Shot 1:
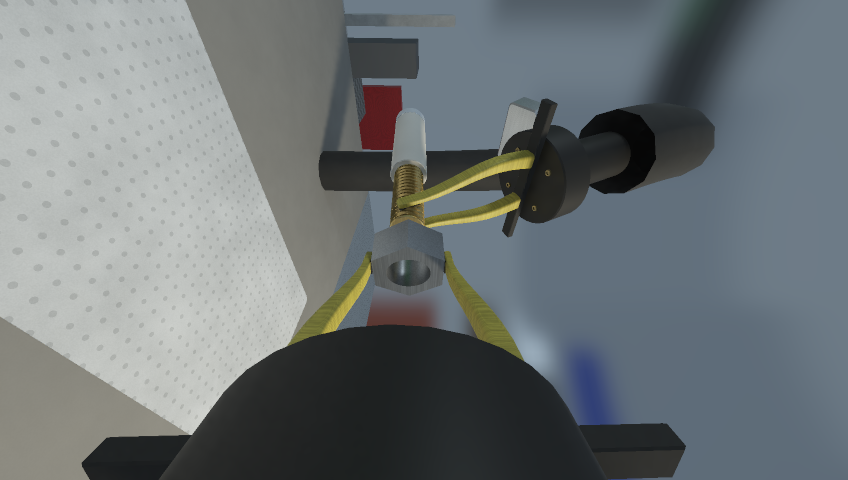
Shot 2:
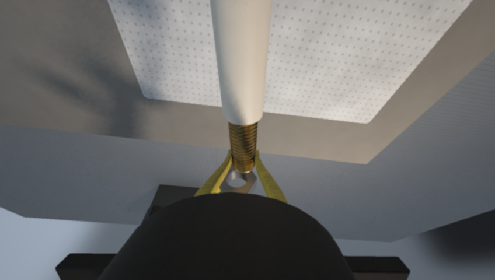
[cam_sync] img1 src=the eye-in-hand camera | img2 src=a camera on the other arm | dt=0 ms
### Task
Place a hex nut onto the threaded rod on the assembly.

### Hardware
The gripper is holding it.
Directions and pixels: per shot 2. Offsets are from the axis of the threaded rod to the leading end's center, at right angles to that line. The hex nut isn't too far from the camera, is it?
No, it isn't.
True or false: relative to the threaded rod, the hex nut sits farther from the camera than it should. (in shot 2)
False
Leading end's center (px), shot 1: (409, 246)
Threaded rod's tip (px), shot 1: (407, 229)
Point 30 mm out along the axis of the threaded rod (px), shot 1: (406, 264)
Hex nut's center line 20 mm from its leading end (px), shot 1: (408, 273)
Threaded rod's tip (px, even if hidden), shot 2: (243, 163)
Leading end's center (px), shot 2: (237, 177)
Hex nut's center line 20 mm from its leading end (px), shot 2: (237, 187)
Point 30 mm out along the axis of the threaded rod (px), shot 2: (243, 180)
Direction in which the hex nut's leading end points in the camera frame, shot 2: [0.01, -0.72, -0.69]
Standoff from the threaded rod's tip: 22 mm
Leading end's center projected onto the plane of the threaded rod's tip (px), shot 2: (236, 165)
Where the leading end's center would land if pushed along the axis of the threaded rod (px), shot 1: (409, 221)
